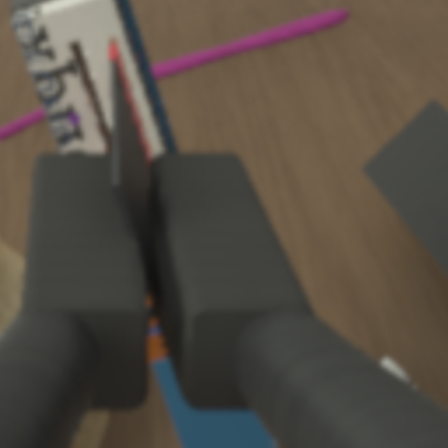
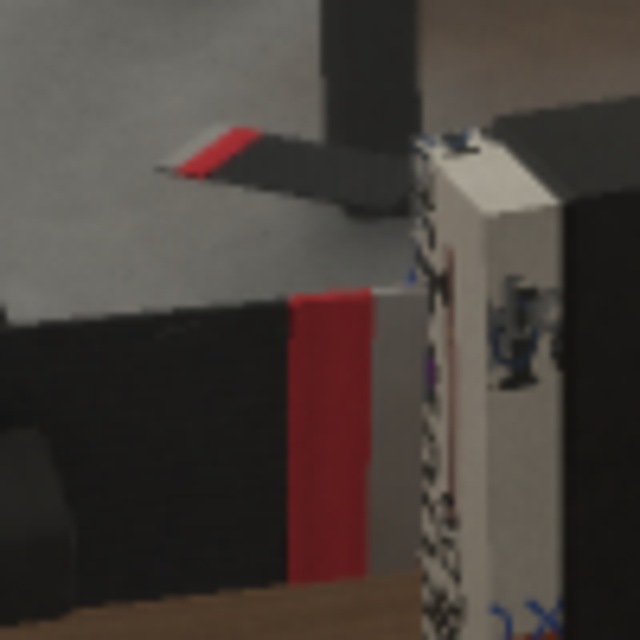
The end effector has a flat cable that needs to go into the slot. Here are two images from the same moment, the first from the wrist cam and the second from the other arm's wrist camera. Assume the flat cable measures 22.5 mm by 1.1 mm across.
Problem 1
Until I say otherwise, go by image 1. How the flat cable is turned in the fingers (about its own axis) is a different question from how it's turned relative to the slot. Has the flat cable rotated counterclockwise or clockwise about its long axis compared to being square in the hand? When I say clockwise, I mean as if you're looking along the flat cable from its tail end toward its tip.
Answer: counterclockwise
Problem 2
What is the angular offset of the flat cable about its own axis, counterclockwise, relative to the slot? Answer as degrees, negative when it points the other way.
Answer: -1
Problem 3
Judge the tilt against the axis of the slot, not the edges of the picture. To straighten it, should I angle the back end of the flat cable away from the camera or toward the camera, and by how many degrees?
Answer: Away from the camera, 2 degrees
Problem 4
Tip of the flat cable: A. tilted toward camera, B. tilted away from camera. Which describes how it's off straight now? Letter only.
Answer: B
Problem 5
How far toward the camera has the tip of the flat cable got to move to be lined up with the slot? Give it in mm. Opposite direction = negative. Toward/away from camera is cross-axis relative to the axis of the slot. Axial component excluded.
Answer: -1.4
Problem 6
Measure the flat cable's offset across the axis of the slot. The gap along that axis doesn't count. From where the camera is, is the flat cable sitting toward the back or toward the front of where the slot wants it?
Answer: front
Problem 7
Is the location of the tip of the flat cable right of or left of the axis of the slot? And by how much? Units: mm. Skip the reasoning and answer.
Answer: right, 5.5 mm
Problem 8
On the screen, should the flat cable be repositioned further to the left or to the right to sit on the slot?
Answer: It should be repositioned further to the left.
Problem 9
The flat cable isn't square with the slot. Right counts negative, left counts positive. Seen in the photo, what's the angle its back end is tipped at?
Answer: 3°
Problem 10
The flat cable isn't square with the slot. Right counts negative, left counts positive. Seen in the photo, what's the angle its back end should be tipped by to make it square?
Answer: -3°
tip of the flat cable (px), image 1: [134, 108]
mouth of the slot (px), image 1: [98, 111]
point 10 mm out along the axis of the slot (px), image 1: [101, 139]
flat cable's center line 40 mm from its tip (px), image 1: [148, 257]
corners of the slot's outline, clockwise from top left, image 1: [69, 44], [79, 41], [125, 174], [116, 177]
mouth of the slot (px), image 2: [451, 393]
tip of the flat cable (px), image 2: [422, 429]
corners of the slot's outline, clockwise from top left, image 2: [445, 246], [453, 255], [457, 535], [450, 526]
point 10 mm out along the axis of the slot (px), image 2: [321, 416]
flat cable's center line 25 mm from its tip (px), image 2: [77, 466]
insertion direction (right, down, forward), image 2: [0.91, -0.13, 0.38]
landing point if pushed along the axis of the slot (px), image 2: [478, 419]
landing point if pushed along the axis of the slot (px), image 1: [132, 96]
